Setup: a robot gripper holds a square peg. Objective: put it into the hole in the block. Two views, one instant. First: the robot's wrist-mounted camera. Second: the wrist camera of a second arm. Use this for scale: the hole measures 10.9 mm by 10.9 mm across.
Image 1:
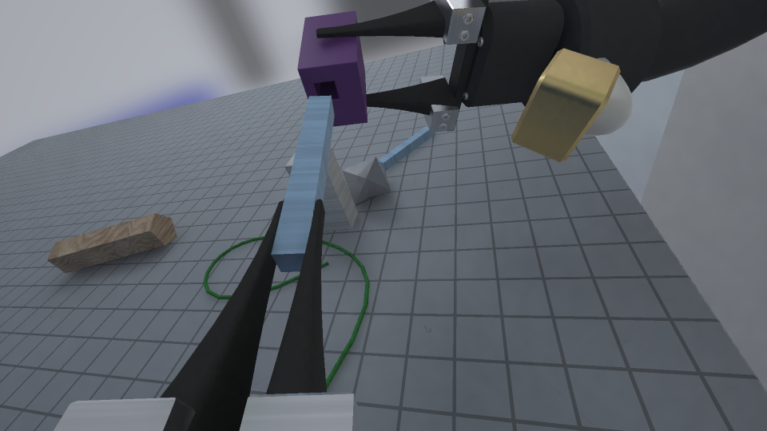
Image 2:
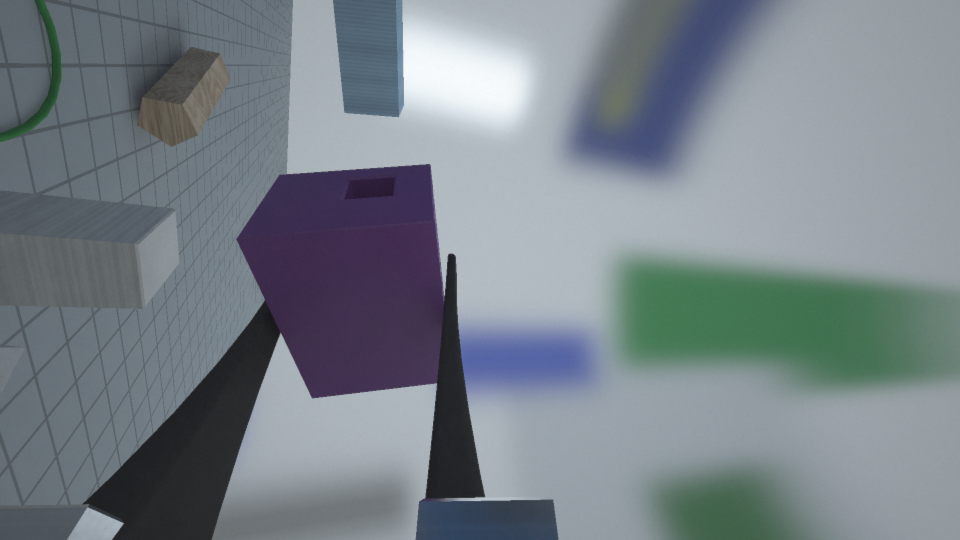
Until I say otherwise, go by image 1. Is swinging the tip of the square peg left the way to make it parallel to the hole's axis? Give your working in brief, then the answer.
Tip at (322, 106)
50 mm back along its center line: (309, 176)
If it were straight, that would be at (316, 186)
The difference has a component of 7.7 px left
At about 2.59 px/mm, that's 7.7 / 2.59 = 3.0 mm
Its rear end leans asin(3.0 / 50) = 3° that way, so its tip points right
=> yes
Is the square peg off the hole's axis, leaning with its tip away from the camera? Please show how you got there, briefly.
Tip at (322, 106)
50 mm back along its center line: (309, 176)
If it were straight, that would be at (316, 186)
The difference has a component of 8.4 px towards the camera
At about 1.6 px/mm, that's 8.4 / 1.6 = 5.2 mm
Its rear end leans asin(5.2 / 50) = 6° that way, so its tip points away from the camera
=> yes
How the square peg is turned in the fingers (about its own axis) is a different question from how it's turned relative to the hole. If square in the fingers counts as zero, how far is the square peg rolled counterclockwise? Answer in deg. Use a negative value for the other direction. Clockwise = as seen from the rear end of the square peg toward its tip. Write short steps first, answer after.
Across its tip, its midline runs from (311, 106) to (332, 105)
Square in the fingers, that would run from (311, 106) to (332, 105)
So it's rolled about 0°
=> 0
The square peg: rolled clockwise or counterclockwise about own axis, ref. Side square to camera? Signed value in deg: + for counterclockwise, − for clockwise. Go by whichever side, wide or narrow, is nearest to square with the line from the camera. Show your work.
Across its tip, its midline runs from (311, 106) to (332, 105)
Square to the camera, that would run from (311, 103) to (332, 108)
So it's rolled about 19° counterclockwise
=> 19
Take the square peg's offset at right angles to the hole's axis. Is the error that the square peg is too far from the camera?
No
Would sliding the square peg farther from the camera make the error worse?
No
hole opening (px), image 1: (326, 92)
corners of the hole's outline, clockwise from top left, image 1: (313, 84), (334, 81), (338, 99), (319, 101)
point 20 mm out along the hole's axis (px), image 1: (325, 117)
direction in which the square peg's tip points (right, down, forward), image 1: [-0.03, -0.77, 0.64]
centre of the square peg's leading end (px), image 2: (376, 108)
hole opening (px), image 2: (370, 186)
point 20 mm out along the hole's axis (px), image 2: (351, 95)
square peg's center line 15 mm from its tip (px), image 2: (371, 25)
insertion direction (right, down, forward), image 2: [0.02, 0.79, 0.61]
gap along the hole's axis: 17.1 mm
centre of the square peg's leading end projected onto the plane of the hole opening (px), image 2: (389, 183)
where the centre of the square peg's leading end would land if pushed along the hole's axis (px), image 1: (323, 84)
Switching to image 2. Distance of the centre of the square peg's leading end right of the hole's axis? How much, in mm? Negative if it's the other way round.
4.4
